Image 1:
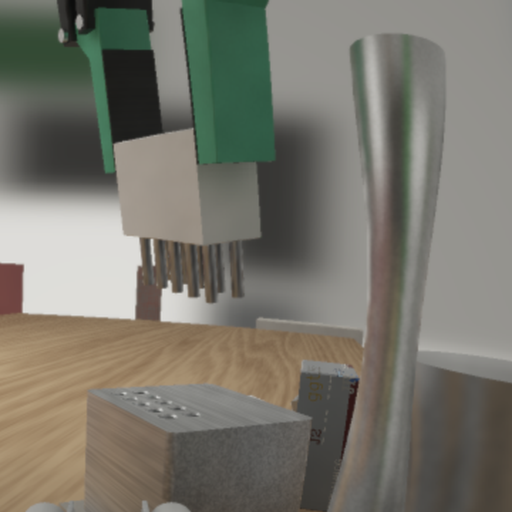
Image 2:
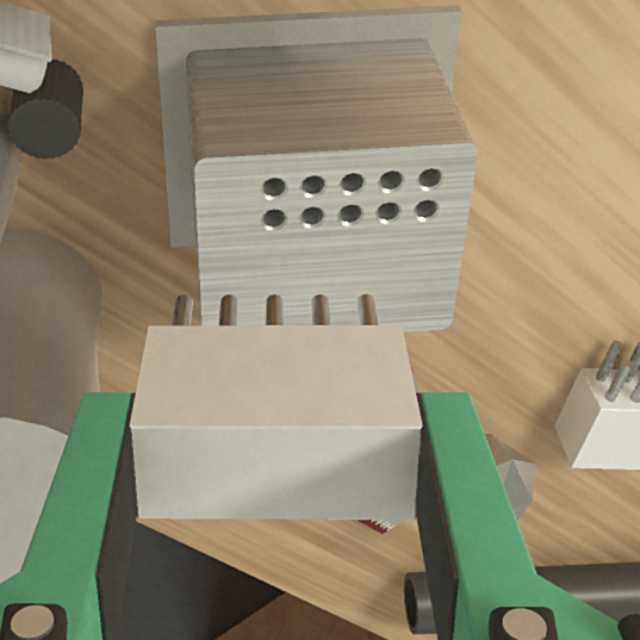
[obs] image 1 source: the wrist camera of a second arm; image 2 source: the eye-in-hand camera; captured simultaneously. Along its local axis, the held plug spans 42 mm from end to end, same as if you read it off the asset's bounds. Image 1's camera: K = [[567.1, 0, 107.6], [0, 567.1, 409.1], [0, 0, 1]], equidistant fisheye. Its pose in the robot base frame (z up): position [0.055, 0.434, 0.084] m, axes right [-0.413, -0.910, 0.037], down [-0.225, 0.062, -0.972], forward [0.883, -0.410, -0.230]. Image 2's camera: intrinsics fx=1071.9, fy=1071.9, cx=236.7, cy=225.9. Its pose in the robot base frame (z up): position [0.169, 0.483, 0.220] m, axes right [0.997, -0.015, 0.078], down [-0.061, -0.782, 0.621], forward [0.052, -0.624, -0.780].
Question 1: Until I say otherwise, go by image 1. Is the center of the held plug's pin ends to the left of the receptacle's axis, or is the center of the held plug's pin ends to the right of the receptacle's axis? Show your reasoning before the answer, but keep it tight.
Leading end at (190, 289), receptacle at (152, 403)
Gap along the axis ≈ 35.8 mm
Pushed straight in, it lands at (182, 418)
Its miss has a component of 30.4 px to the right
Scale that way ≈ 3.39 px/mm
Offset = 30.4 / 3.39 = 9.0 mm
=> right
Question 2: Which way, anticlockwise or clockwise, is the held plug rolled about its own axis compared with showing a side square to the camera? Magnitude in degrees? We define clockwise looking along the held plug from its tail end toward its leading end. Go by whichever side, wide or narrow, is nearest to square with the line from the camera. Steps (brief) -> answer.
Across its leading end, its midline runs from (172, 292) to (207, 286)
Square to the camera, that would run from (170, 290) to (210, 288)
So it's rolled about 32° anticlockwise
=> anticlockwise, 32 deg
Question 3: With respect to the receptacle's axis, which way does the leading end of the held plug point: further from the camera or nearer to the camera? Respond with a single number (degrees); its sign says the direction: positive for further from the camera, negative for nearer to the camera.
+11
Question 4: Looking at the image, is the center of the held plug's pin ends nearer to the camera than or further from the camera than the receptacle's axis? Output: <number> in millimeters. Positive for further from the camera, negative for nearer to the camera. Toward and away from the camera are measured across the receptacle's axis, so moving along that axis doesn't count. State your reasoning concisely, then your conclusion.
Image 1: leading end at (190, 289), receptacle at (152, 403)
Image 2: leading end at (274, 321), receptacle at (351, 199)
Let g be the gap along the axis, d the offset away from image 1's camera, and s the offset to the right in image 1
s ≈ 9.0 mm
In image 1 it looks 31.1 mm out along the axis: 0.98 g + 0.22 d - 0.01 s = 31.1
In image 2 it looks -18.7 mm across the axis (right is positive): 0.7 d - 0.72 s = -18.7
Solving: g = 35.7 mm, d = -17.5 mm
=> -17.5
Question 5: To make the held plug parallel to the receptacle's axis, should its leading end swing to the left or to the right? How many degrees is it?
left, 7 deg
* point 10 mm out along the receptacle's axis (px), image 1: (154, 371)
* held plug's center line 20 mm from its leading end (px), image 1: (184, 216)
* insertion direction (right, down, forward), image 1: [-0.04, 0.97, 0.23]
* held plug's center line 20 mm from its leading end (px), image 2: (275, 387)
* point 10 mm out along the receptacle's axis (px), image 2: (359, 230)
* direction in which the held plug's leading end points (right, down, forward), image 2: [0.03, -0.45, 0.89]
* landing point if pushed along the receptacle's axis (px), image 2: (256, 200)
